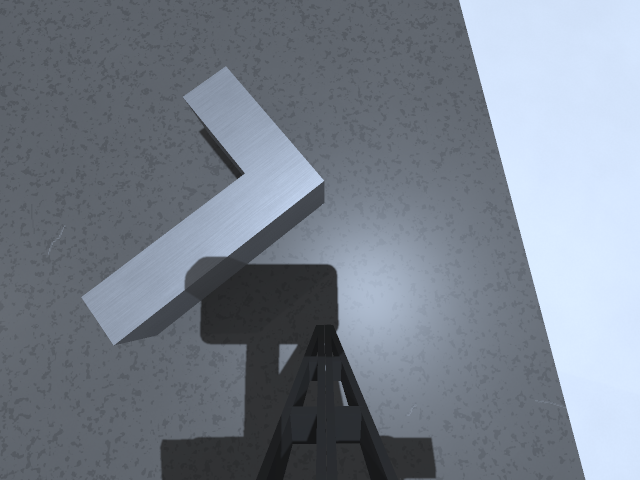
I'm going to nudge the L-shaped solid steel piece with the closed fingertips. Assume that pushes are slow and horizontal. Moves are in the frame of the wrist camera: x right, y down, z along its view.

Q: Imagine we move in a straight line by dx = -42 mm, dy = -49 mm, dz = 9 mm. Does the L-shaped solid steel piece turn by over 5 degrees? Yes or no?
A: No
